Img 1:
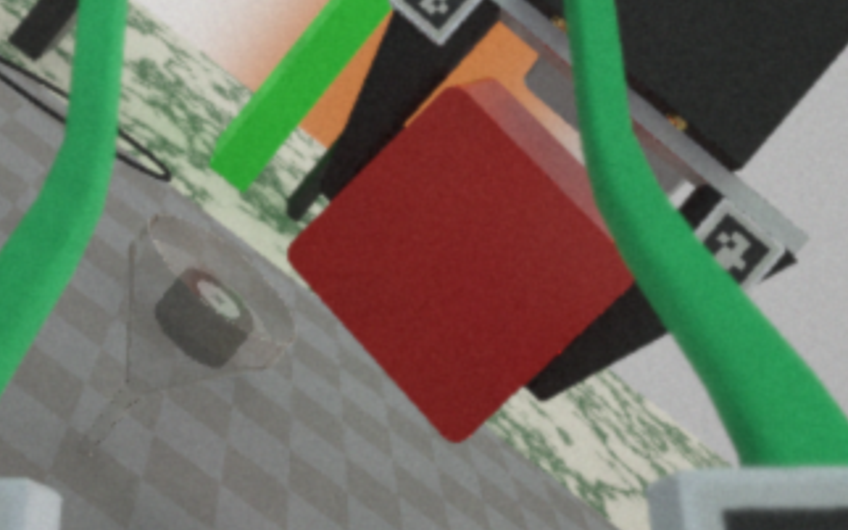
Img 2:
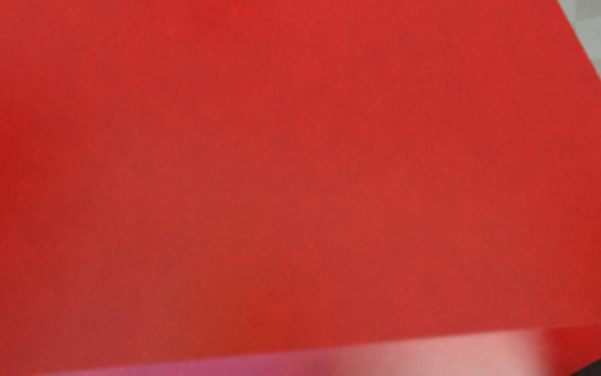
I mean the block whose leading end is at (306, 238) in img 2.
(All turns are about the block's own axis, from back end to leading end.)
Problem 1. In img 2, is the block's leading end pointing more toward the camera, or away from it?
away

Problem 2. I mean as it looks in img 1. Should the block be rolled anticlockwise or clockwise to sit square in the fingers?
anticlockwise
